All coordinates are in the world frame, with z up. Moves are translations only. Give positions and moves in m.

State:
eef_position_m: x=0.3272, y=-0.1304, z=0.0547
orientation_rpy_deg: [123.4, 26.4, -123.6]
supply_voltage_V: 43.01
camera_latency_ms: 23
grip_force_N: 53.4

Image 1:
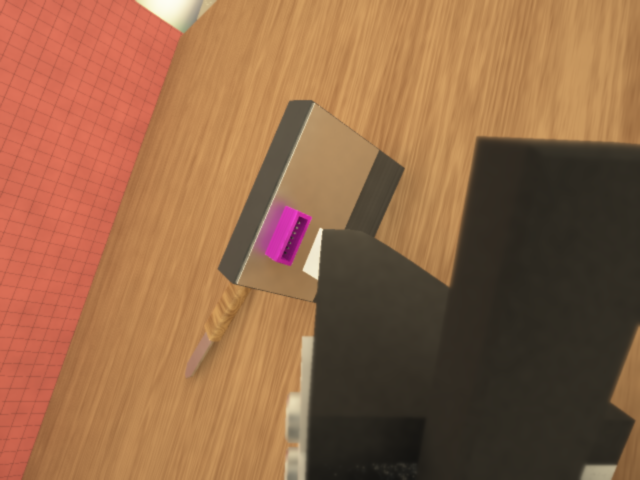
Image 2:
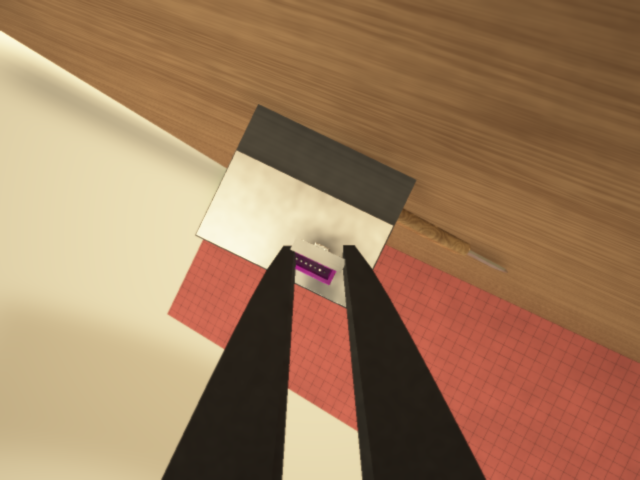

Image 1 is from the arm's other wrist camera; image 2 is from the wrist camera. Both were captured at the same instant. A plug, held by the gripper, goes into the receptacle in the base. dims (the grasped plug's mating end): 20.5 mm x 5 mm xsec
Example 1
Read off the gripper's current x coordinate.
0.3272

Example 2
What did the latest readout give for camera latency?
23 ms
